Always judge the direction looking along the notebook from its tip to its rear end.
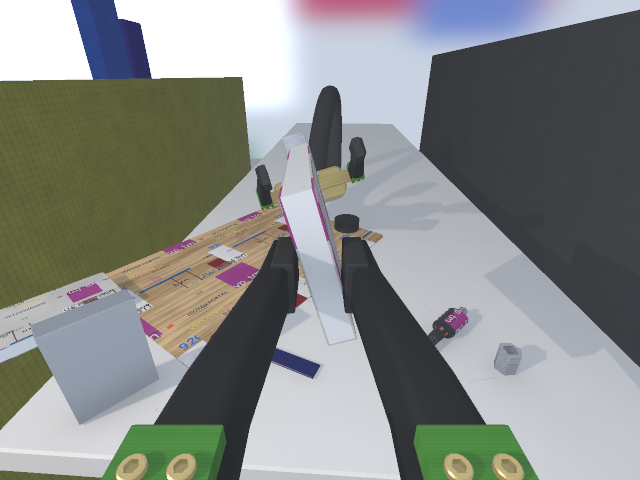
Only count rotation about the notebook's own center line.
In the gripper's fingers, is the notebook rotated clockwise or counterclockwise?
Clockwise

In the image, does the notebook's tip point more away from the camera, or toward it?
Away
